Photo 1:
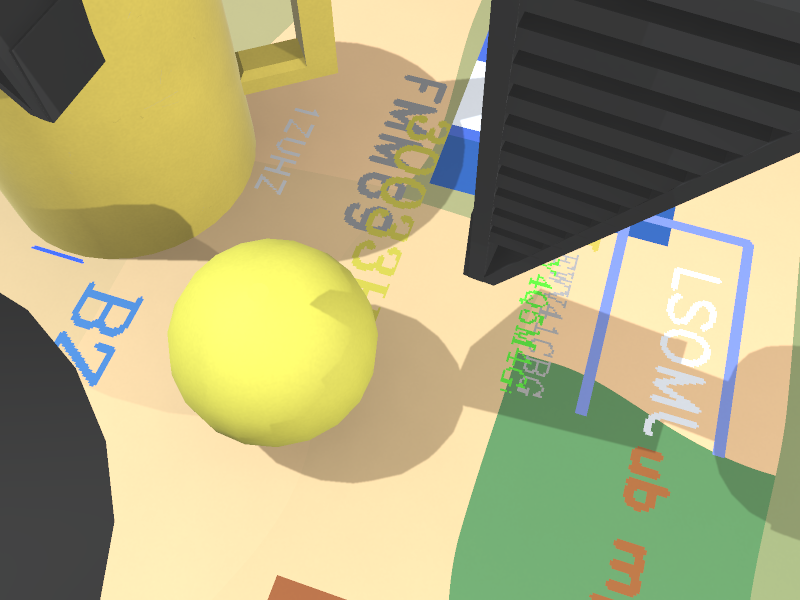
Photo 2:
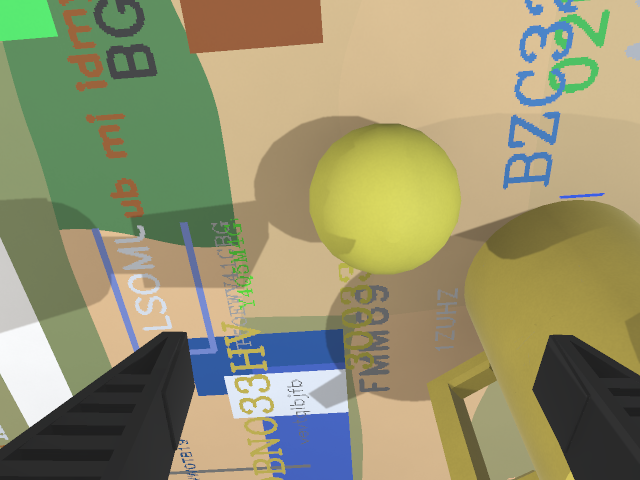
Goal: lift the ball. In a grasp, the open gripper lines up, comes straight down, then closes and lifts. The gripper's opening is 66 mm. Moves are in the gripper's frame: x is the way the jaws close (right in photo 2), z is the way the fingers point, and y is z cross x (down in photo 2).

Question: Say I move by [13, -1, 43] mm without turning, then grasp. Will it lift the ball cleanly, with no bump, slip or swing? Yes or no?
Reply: No

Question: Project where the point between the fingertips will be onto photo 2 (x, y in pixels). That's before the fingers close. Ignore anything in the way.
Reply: [400, 245]

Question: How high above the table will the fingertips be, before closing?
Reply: 57 mm

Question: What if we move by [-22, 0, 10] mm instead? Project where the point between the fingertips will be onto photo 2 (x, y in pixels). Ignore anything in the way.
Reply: [255, 327]

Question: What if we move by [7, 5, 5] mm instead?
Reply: [395, 362]

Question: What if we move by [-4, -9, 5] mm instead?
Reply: [347, 308]

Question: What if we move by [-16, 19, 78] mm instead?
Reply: [297, 242]
